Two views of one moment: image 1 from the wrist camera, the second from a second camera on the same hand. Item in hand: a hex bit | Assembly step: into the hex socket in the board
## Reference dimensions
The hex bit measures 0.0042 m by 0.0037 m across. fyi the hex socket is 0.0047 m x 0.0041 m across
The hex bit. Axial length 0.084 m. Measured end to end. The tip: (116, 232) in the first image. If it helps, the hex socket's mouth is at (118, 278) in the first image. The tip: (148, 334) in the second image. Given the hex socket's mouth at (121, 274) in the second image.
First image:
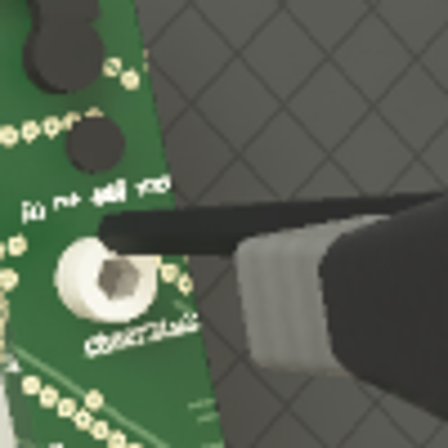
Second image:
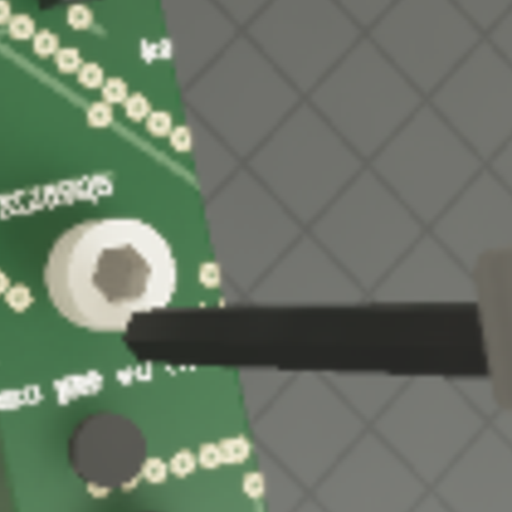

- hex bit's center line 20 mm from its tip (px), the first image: (185, 231)
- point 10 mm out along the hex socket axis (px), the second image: (164, 273)
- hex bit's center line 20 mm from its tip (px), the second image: (272, 336)
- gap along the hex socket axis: 2.5 mm
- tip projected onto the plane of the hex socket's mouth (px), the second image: (137, 334)
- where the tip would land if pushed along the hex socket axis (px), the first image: (106, 233)
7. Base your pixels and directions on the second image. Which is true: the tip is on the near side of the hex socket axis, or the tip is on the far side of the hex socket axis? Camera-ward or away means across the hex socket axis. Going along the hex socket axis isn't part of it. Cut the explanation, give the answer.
far side
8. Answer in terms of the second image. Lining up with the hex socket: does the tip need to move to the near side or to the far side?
near side
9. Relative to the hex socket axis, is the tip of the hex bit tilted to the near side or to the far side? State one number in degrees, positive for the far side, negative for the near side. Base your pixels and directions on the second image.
-6
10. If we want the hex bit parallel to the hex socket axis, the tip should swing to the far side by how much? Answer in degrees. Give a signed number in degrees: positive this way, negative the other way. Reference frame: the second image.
6
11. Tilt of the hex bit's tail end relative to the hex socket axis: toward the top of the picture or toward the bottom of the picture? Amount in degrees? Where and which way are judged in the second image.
1° up
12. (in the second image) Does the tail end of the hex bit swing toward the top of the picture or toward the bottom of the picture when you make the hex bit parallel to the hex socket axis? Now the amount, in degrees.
1° down
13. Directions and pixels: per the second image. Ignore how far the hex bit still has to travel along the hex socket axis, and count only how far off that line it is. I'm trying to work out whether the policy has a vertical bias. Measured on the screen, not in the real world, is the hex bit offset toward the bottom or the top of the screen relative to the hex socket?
Bottom
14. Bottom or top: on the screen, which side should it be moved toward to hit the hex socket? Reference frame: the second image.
top
